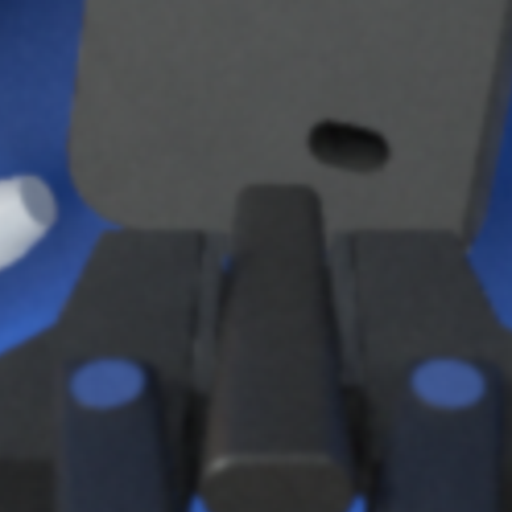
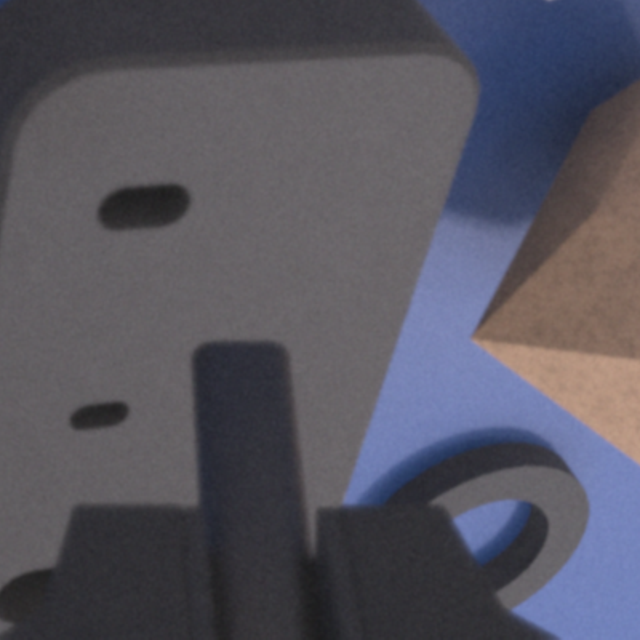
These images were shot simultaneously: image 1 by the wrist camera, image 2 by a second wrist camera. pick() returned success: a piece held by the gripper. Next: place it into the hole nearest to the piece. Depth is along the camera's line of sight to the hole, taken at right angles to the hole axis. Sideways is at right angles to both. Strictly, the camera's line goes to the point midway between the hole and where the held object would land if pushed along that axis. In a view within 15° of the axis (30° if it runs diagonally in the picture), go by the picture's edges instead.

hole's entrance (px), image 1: (348, 147)
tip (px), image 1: (277, 204)
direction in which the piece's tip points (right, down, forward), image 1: [0.00, -0.15, 0.99]
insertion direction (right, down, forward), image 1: [0.32, -0.14, 0.94]
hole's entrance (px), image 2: (144, 207)
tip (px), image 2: (240, 356)
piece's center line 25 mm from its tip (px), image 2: (260, 594)
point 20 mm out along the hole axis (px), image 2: (217, 345)
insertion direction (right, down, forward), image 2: [-0.31, -0.56, 0.77]
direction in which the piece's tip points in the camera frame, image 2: [0.00, -0.59, 0.80]
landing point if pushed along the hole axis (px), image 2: (155, 200)
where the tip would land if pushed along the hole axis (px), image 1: (338, 151)

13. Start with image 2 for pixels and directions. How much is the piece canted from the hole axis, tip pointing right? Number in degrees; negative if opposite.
17.2

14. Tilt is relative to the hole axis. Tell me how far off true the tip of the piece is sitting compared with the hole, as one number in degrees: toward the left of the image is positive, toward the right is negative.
-17.2°

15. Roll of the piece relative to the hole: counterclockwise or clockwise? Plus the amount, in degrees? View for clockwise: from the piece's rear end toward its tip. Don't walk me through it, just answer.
counterclockwise, 9.5°
